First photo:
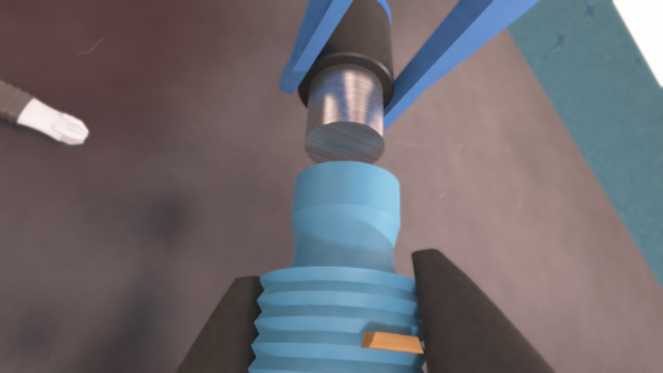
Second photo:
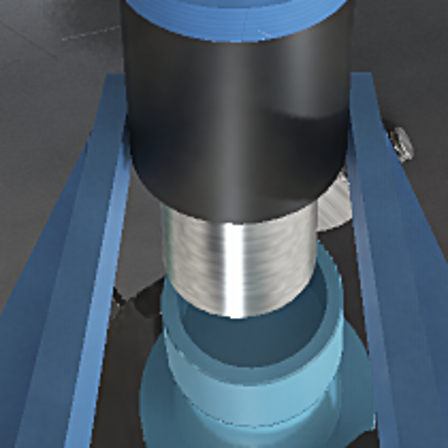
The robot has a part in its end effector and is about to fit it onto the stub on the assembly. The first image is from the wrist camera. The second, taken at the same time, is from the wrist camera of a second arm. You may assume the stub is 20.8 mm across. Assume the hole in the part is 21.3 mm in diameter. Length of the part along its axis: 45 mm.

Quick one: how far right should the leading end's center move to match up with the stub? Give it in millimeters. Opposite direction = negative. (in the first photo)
-1

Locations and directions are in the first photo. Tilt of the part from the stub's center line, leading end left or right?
right

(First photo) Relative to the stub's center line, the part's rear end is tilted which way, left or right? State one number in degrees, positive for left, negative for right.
2

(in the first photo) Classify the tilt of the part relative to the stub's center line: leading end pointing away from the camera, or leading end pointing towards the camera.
towards

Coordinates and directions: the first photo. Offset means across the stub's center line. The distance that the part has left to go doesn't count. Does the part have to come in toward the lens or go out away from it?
in
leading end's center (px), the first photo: (346, 185)
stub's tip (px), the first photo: (344, 147)
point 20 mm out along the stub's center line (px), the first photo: (343, 216)
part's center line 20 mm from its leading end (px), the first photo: (343, 264)
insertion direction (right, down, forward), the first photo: [0.03, -0.85, 0.53]
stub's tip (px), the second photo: (240, 250)
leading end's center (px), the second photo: (252, 293)
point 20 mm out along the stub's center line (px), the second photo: (240, 347)
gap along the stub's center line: 10 mm
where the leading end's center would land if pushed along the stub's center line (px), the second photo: (252, 242)
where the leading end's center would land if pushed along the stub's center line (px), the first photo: (347, 152)
